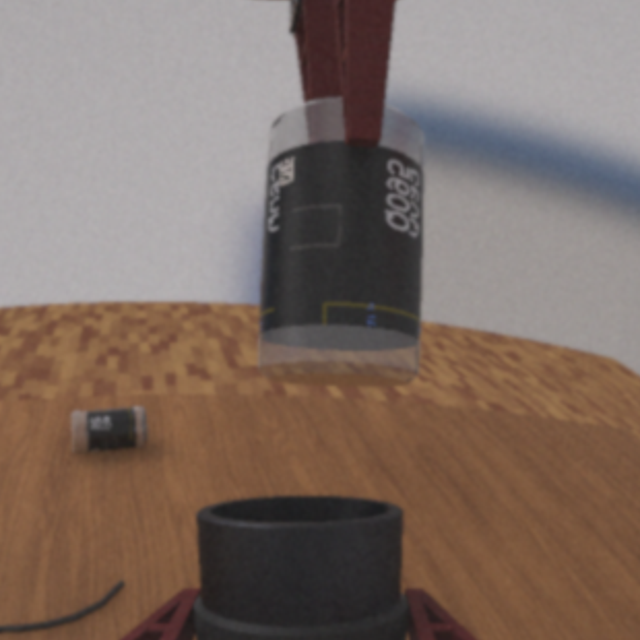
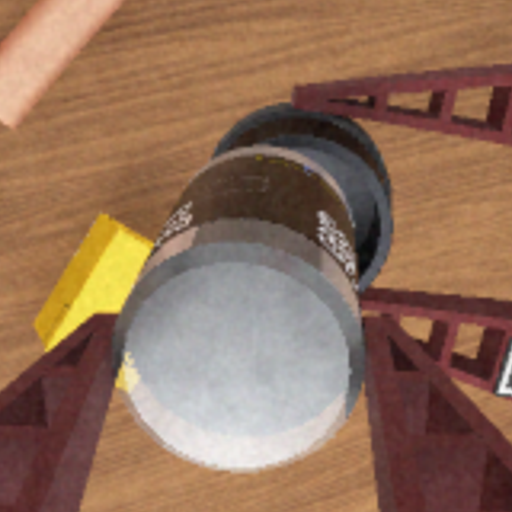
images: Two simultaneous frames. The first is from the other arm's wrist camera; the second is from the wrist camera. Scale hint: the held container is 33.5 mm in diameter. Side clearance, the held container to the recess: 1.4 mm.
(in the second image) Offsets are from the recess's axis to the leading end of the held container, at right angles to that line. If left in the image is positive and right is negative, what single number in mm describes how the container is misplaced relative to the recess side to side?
+7 mm
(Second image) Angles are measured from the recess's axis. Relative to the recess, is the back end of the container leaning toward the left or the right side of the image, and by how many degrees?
Toward the left side, 2 degrees
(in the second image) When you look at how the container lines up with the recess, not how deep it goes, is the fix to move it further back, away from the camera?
Yes
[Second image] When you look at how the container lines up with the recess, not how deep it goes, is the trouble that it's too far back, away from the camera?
No
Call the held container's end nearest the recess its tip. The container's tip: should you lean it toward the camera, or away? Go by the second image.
toward
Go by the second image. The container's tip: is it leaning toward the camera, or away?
away
